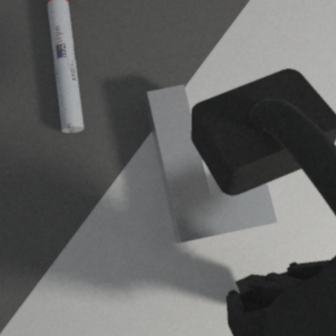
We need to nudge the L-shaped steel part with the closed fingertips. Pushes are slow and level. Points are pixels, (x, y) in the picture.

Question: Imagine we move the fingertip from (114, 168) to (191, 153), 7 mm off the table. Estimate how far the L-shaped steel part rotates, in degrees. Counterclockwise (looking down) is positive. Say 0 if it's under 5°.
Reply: -29
